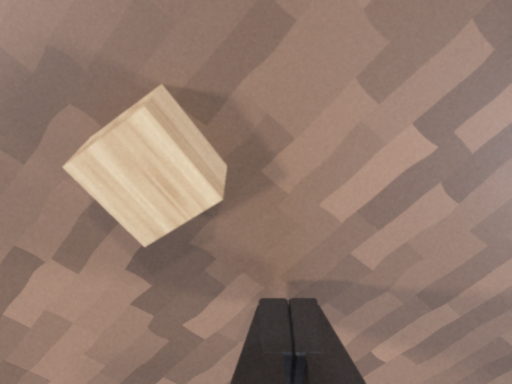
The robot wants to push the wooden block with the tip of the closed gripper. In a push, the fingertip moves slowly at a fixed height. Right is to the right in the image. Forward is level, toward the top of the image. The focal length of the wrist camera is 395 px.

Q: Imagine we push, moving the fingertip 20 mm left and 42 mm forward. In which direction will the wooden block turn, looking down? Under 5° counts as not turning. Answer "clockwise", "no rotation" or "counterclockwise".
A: counterclockwise

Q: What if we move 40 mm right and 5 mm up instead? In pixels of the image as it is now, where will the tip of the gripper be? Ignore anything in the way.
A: (441, 331)

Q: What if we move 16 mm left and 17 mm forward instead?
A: (225, 268)
